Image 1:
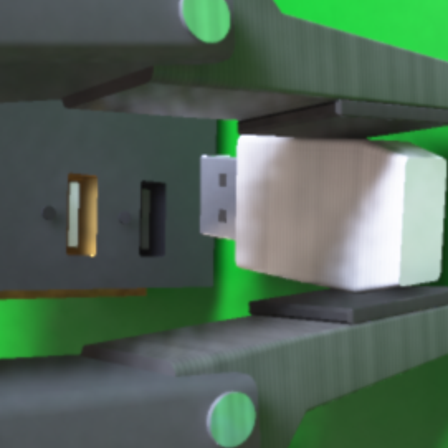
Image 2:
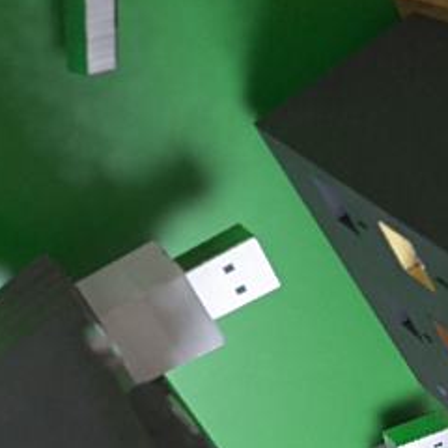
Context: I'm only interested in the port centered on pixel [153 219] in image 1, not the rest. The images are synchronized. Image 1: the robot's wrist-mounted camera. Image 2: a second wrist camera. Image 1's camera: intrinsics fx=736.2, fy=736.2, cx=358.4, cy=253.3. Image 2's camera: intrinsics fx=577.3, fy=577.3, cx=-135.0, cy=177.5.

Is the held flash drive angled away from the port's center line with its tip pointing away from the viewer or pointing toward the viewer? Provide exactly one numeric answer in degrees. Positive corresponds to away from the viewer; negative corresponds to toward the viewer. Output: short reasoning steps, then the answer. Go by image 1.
If it were straight, the held flash drive would be seen about 37° from end-on
It's seen about 37° from end-on
Its back end leans 37 - 37 = 0°
Final answer: 0

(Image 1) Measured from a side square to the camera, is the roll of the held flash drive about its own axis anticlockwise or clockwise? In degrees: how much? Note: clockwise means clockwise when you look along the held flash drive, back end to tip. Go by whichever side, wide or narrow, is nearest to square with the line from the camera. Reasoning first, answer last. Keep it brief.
Across its tip, its midline runs from (211, 233) to (212, 155)
Square to the camera, that would run from (207, 233) to (216, 156)
So it's rolled about 7° anticlockwise
Final answer: Anticlockwise, 7 deg

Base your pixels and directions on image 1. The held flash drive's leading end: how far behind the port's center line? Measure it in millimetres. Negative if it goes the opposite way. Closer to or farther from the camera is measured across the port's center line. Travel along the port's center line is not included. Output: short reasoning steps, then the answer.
Image 1: tip at (211, 194), port at (153, 219)
Image 2: tip at (260, 253), port at (336, 206)
Let g be the gap along the axis, d the offset away from image 1's camera, and s the offset downward in image 1
s ≈ -3.4 mm
In image 1 it looks 9.0 mm out along the axis: 0.54 g + 0.84 d + 0.02 s = 9.0
In image 2 it looks 12.5 mm out along the axis: 0.98 g + 0.14 d - 0.14 s = 12.5
Solving: g = 11.8 mm, d = 3.2 mm
Final answer: 3.2
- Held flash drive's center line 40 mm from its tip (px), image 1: (415, 220)
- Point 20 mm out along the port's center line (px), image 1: (230, 216)
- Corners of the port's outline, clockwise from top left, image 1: (140, 180), (166, 182), (164, 257), (139, 256)
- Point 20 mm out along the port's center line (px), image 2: (214, 281)
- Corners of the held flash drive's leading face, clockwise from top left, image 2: (238, 221), (256, 236), (282, 285), (264, 269)
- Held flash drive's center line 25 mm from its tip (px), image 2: (120, 327)
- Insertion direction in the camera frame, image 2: [0.72, -0.62, -0.31]
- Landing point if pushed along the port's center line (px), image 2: (330, 210)
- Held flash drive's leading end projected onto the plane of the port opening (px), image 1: (167, 197)

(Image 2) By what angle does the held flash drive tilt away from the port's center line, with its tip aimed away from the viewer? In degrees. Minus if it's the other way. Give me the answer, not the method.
5
